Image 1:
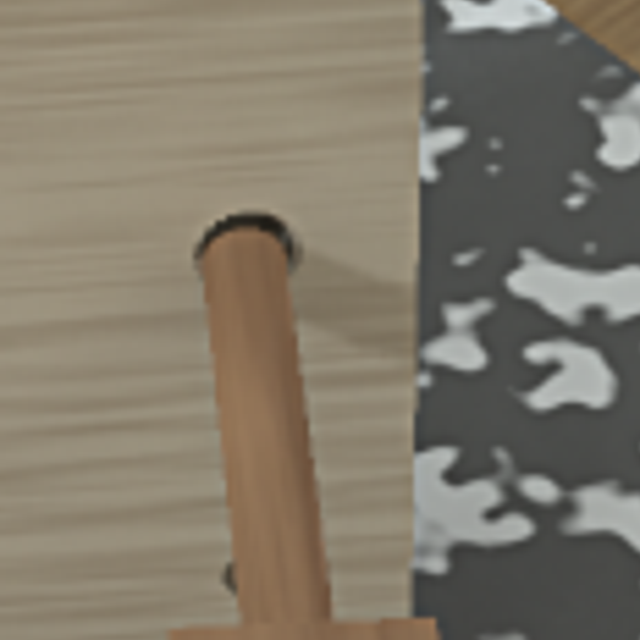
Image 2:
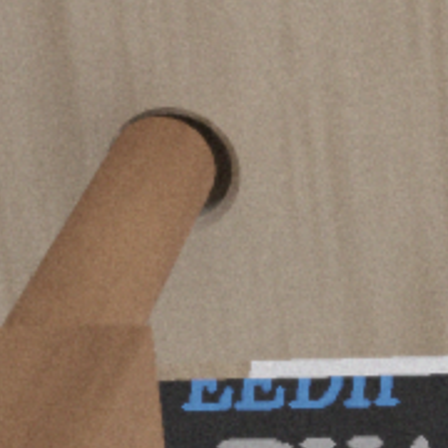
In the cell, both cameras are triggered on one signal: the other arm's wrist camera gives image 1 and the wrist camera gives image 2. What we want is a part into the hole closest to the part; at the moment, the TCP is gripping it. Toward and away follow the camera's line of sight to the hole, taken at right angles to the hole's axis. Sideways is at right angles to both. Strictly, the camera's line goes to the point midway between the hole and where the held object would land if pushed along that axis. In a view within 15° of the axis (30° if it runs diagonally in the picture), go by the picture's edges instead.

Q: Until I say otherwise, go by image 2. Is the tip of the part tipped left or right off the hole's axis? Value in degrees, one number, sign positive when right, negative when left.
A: 0

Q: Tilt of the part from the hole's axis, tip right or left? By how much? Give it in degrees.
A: 0 degrees
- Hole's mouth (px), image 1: (248, 253)
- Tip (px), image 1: (243, 262)
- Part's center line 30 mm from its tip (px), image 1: (283, 587)
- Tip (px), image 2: (162, 167)
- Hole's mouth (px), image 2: (173, 170)
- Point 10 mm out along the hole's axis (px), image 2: (133, 241)
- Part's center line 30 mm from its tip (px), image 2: (36, 397)
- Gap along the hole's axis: 0 mm
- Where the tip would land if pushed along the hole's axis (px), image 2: (163, 165)
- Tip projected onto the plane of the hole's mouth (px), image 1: (243, 259)
